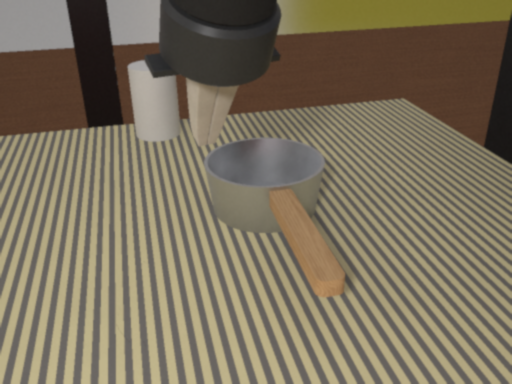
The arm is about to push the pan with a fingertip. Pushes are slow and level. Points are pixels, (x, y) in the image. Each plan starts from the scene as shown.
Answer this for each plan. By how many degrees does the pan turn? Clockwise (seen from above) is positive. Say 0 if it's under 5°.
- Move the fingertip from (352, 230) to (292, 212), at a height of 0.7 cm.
0
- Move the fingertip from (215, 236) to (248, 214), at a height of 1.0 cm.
0
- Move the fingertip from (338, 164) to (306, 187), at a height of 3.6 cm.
27
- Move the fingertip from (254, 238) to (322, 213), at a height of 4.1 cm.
-27
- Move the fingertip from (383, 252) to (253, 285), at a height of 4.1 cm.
23
